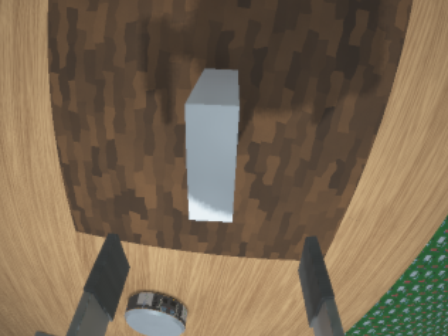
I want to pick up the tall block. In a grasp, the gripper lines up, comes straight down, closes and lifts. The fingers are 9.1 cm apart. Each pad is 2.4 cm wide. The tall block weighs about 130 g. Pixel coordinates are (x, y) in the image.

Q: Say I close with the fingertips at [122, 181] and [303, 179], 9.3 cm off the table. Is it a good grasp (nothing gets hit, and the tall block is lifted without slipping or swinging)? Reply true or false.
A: false
